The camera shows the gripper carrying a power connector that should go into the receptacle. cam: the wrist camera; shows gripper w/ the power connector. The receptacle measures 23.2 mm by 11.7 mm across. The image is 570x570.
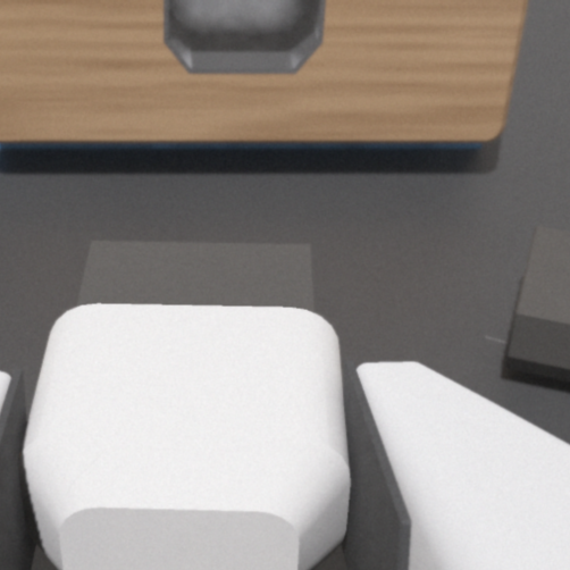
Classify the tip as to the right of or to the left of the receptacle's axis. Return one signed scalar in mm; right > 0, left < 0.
-8.3
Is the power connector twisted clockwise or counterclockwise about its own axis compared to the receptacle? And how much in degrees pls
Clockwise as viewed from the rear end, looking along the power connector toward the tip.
1 degree counterclockwise
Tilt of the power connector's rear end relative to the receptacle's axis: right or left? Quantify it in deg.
4 degrees left
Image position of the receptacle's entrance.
[243, 33]
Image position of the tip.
[201, 285]
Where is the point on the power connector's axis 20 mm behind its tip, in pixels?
[191, 407]
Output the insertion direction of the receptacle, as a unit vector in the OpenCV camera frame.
[-0.03, -0.59, 0.81]
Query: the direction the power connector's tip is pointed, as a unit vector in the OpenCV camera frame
[0.04, -0.59, 0.81]
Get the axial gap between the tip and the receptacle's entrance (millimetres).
69.1
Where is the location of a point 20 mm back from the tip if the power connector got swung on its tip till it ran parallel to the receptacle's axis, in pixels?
[206, 407]
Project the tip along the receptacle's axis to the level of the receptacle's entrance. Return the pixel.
[189, 35]
